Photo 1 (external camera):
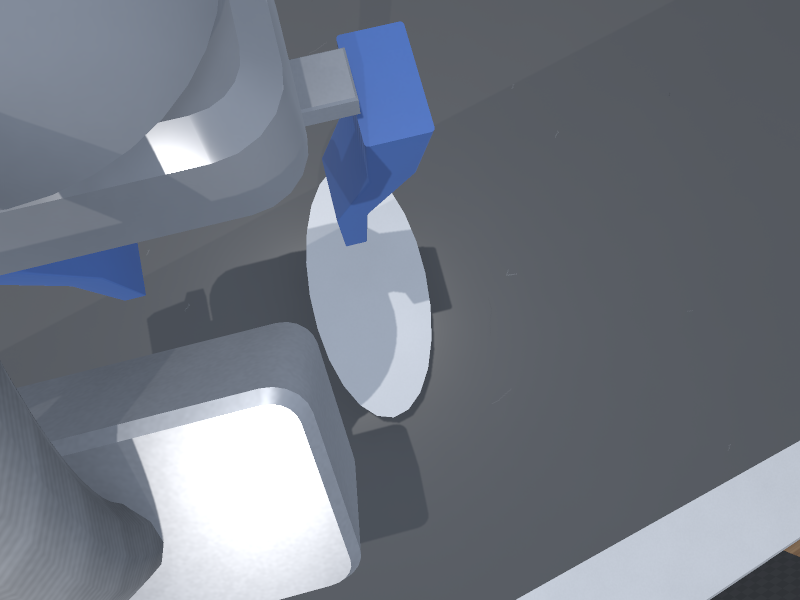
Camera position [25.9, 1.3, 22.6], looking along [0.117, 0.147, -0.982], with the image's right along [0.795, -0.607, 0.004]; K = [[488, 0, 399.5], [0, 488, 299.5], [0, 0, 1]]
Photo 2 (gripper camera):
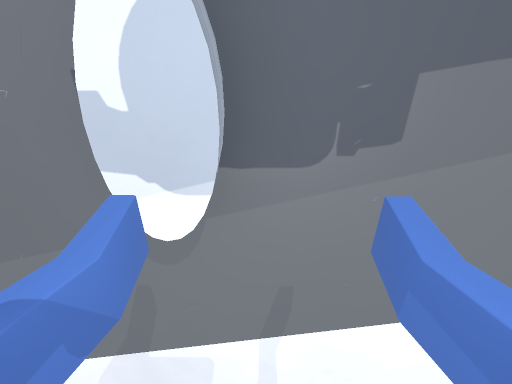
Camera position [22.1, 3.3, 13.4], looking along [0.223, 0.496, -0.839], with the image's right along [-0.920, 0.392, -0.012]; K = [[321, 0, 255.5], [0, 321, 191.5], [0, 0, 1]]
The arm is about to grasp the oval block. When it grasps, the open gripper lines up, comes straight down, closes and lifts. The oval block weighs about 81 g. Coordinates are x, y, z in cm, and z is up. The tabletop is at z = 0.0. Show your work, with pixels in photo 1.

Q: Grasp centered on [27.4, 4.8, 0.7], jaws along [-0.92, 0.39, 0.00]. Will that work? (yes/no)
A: Open fingertips: [299, 330] and [454, 290]
Their height above the table: 0.7 cm
Way in: clear.
The fingers overlap it by 1.3 cm from their tips.
Width at the pads: 5.0 cm
Once gripped, the pads press on it head-on.
Weight: about 81 g
Center of mass: [369, 289], 1.0 cm horizontally from the middle of where it's gripped
The pads can hold that.
Answer: yes
